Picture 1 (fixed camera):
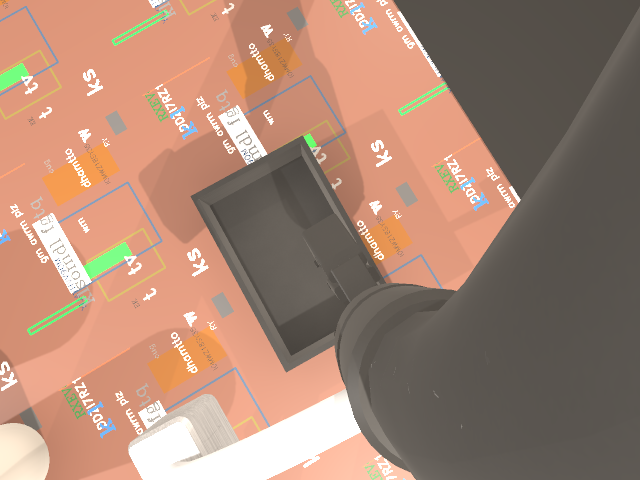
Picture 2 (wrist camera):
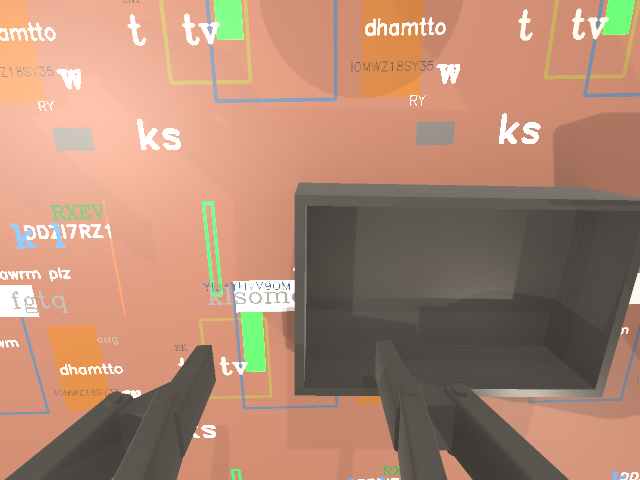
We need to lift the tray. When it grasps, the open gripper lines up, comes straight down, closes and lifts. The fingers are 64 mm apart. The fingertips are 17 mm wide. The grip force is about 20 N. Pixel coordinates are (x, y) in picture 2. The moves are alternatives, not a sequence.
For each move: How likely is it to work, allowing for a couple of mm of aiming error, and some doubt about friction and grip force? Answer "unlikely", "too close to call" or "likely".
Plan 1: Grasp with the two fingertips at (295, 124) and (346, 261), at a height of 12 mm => likely
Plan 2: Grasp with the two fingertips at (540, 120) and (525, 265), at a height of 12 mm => likely
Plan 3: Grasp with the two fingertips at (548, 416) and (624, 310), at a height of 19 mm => unlikely
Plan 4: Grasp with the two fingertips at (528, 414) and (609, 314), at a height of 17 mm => unlikely
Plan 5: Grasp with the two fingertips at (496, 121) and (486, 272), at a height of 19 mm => likely
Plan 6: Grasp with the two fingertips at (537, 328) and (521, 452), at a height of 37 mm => too close to call
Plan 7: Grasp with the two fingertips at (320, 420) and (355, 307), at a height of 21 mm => likely
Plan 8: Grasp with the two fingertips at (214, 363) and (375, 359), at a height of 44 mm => unlikely
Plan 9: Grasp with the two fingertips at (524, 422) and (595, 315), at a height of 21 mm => unlikely
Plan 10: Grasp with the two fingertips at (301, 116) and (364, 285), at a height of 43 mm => unlikely
